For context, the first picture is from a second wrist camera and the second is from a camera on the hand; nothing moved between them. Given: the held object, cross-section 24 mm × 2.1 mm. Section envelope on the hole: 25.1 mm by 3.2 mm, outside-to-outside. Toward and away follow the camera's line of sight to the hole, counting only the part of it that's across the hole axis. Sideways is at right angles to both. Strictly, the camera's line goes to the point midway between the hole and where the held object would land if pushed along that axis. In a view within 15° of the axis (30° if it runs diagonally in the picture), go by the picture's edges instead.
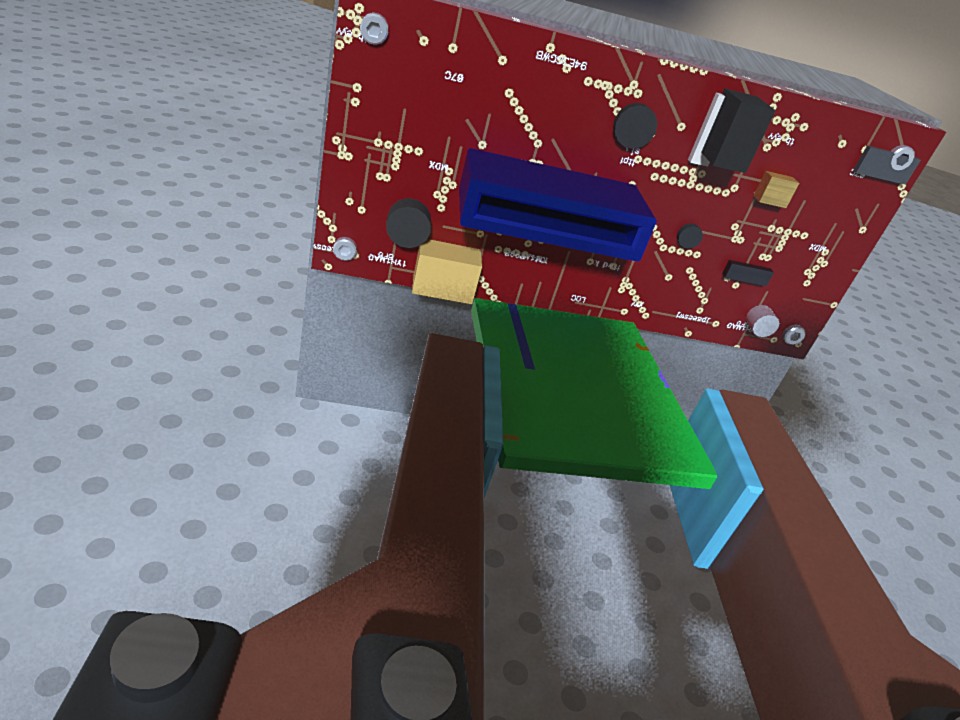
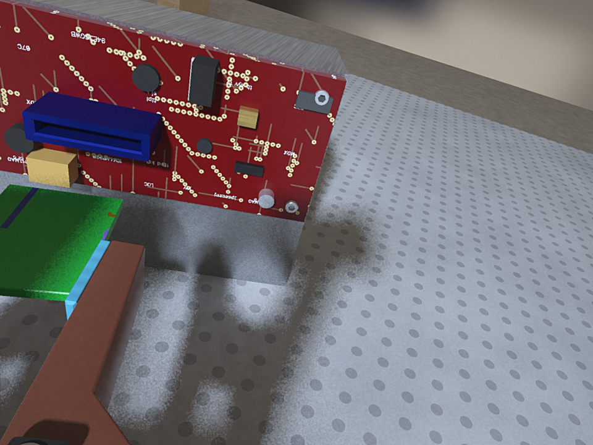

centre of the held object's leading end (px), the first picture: (553, 316)
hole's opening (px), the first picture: (559, 222)
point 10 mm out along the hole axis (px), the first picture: (568, 252)
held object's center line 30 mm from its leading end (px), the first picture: (607, 460)
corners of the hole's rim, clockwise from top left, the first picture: (481, 195), (639, 229), (632, 247), (476, 215)
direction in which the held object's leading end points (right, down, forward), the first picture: [-0.10, -0.57, 0.82]
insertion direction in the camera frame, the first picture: [-0.04, -0.59, 0.81]
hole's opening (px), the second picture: (88, 137)
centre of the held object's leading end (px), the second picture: (68, 195)
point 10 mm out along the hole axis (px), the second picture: (72, 155)
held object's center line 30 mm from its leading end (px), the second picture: (8, 284)
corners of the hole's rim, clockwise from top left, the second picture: (32, 120), (140, 141), (140, 152), (34, 133)
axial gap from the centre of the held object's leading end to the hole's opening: 13.7 mm
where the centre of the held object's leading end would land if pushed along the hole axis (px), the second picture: (89, 167)
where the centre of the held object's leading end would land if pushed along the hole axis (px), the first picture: (543, 270)

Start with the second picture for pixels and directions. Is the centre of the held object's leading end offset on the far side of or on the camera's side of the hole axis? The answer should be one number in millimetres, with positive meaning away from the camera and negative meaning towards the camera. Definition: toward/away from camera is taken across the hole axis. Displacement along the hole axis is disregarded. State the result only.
7.2

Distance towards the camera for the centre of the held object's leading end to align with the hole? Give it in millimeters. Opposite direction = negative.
7.2

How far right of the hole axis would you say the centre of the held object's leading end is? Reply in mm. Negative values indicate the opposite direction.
4.5

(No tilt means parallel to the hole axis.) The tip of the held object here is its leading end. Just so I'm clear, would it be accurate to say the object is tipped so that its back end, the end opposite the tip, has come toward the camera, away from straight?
Yes

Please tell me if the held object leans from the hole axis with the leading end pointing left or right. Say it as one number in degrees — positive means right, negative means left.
-1.8

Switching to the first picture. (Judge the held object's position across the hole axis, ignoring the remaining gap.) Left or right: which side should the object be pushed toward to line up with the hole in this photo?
right
